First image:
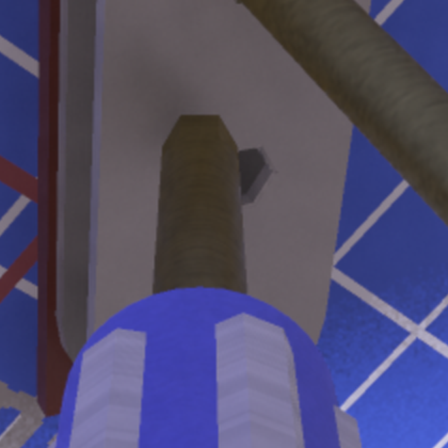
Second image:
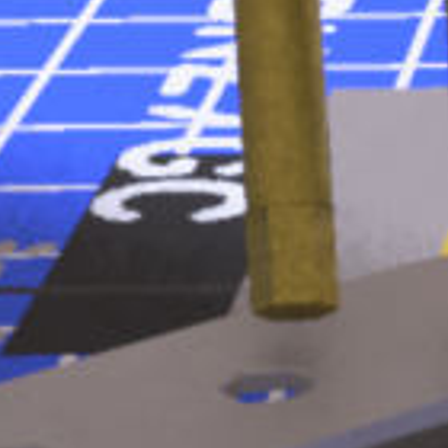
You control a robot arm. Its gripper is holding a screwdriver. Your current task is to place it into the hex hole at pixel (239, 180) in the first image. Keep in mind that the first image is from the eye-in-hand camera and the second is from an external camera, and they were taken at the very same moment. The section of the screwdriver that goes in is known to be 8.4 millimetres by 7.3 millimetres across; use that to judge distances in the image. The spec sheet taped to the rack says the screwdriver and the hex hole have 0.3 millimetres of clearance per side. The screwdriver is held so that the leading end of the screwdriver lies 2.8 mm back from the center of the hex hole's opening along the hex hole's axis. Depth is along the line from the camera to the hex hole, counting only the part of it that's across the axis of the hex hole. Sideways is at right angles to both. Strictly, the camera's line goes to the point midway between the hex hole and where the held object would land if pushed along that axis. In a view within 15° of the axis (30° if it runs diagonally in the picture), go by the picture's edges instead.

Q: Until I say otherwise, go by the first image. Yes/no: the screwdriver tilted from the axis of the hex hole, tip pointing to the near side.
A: No
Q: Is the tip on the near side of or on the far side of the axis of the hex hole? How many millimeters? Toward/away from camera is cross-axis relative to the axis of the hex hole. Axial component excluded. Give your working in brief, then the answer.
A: The first image: tip at [199, 145], hex hole at [239, 180]
The second image: tip at [295, 315], hex hole at [268, 384]
Let g be the gap along the axis, d the offset away from the first image's camera, and s the offset to the right in the first image
s ≈ -1.0 mm
In the first image it looks -5.9 mm out along the axis: 0.69 g + 0.73 d = -5.9
In the second image it looks 6.3 mm out along the axis: 0.93 g - 0.33 d - 0.14 s = 6.3
Solving: g = 2.8 mm, d = -10.7 mm
Final answer: 10.7 mm to the near side
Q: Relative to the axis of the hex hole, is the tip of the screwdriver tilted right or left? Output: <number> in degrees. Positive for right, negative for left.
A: 10
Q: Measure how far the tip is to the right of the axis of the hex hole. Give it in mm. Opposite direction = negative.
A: -1.0
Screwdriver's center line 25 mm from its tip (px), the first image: [199, 216]
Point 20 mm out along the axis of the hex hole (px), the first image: [318, 278]
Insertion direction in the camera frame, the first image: [-0.42, -0.64, 0.64]
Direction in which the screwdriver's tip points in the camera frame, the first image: [0.00, -0.44, 0.90]
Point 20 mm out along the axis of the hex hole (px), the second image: [251, 178]
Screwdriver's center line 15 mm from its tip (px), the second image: [286, 160]
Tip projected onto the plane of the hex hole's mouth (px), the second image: [297, 342]
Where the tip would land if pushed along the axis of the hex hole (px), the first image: [189, 132]
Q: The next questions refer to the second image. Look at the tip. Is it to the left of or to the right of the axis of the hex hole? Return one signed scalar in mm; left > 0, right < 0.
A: -3.1
